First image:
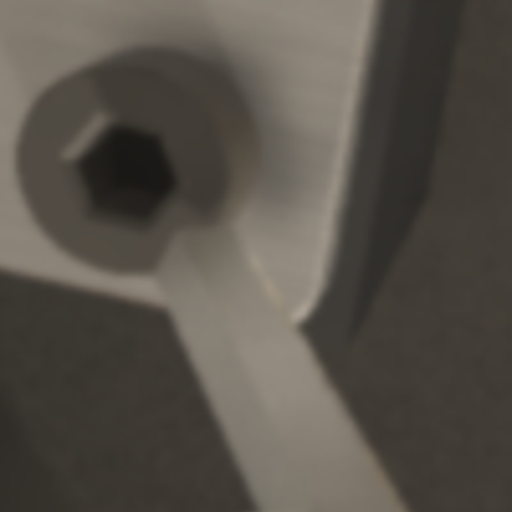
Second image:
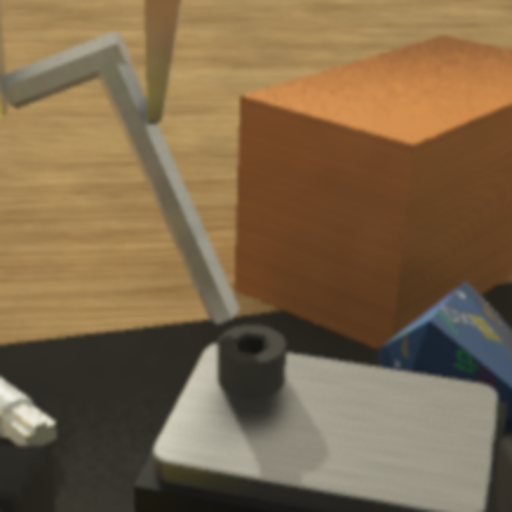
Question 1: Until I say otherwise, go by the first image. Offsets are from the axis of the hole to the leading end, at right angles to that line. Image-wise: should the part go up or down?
Up

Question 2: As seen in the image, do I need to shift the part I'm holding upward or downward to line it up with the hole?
upward

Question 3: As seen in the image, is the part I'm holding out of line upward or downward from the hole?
downward

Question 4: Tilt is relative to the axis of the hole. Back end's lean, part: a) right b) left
a

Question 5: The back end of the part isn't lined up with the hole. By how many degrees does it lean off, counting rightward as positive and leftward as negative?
+22.3°

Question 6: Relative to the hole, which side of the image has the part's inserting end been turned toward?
Left

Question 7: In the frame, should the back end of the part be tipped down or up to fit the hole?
up

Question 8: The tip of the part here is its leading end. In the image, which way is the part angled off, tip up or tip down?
Tip up

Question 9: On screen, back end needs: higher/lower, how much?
Higher, 6.1°

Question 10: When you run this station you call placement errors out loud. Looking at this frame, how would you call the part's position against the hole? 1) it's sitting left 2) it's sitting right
2

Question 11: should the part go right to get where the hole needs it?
no

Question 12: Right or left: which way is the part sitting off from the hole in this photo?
right

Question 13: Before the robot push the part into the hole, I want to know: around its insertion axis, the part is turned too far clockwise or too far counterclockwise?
Too far counterclockwise

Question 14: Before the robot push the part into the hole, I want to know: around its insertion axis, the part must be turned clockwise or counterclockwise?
Clockwise

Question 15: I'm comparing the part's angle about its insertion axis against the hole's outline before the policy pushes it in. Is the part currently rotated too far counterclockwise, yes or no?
Yes.
